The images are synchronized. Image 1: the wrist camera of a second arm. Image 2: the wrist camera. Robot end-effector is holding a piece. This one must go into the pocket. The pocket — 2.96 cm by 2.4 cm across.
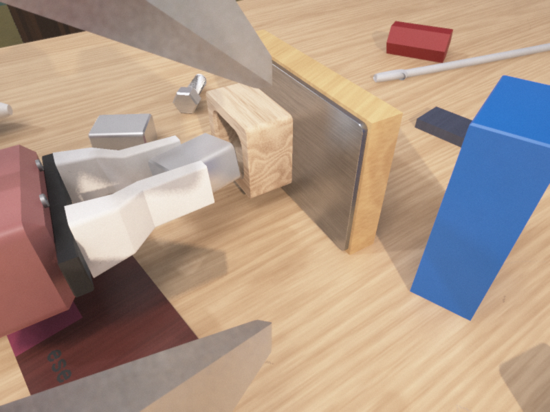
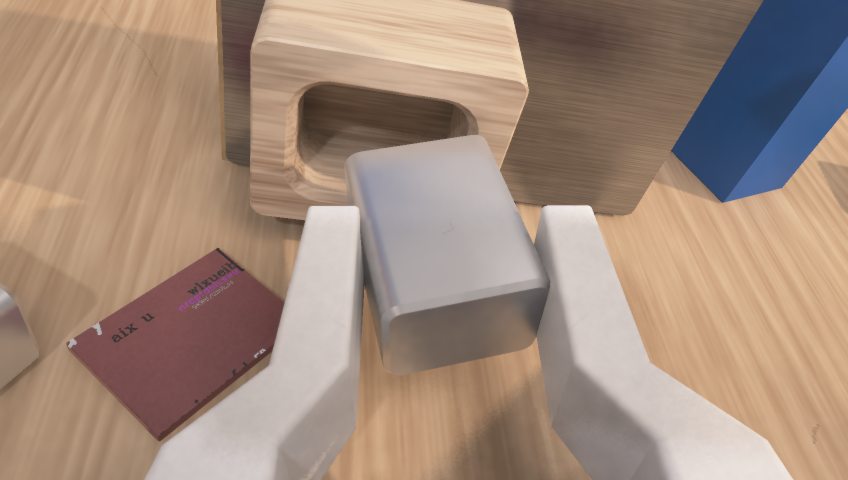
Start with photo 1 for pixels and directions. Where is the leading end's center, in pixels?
x=223, y=154
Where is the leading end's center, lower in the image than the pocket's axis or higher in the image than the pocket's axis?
Lower
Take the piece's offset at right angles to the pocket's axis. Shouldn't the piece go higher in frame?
Yes
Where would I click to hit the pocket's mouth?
x=227, y=144
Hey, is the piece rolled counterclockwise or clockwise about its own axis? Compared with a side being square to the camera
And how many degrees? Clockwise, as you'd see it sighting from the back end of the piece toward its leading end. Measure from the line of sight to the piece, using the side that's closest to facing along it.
29° clockwise
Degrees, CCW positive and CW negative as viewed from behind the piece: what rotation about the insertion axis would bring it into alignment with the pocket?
-10°
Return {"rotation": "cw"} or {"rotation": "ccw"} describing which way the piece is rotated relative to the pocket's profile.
{"rotation": "ccw"}
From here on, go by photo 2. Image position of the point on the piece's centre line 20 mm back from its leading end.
x=445, y=269
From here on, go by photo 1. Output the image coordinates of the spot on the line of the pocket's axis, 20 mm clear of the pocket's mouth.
x=189, y=157
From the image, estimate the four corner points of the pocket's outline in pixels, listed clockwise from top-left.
x=212, y=109, x=239, y=137, x=243, y=180, x=218, y=150
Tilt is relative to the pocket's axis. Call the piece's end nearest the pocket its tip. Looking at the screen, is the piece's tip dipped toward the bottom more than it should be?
No
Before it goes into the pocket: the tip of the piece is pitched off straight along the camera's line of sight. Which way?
Away from the lens
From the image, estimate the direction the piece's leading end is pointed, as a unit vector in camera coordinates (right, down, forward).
[0.73, -0.47, 0.50]
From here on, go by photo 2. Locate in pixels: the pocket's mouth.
x=378, y=154
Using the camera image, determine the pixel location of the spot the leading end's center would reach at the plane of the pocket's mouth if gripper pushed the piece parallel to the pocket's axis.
x=414, y=159
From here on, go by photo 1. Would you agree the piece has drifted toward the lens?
Yes
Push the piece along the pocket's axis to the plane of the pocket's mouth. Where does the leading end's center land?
x=233, y=151
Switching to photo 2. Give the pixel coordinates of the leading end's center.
x=415, y=180
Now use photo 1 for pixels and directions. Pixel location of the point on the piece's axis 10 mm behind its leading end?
x=205, y=163
